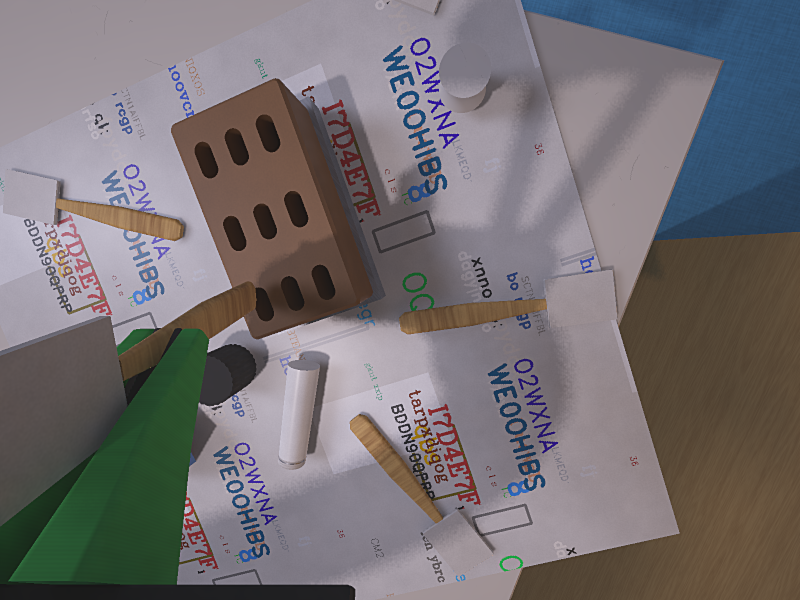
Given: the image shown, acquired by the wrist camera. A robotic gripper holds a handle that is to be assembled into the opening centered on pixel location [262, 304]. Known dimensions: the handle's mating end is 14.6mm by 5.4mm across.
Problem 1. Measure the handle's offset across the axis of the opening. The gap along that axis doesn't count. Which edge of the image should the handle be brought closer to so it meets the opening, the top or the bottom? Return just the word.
bottom
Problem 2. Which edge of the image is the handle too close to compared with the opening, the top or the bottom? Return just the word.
top
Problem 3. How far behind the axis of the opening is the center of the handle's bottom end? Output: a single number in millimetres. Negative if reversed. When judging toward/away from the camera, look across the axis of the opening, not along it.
0.6
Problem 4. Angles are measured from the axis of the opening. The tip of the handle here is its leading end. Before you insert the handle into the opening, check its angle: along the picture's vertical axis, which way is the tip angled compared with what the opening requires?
Up
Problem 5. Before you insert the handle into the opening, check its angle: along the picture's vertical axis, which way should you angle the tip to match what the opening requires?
Down
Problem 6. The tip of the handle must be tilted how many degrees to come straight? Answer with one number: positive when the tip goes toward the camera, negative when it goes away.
+4°
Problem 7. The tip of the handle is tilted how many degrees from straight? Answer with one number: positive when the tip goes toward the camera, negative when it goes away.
-4°
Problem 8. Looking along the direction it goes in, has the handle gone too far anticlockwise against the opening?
No
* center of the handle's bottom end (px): (252, 294)
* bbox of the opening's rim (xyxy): [250, 287, 274, 321]
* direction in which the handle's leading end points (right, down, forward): [0.00, -0.23, 0.97]
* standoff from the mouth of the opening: 5.6 mm
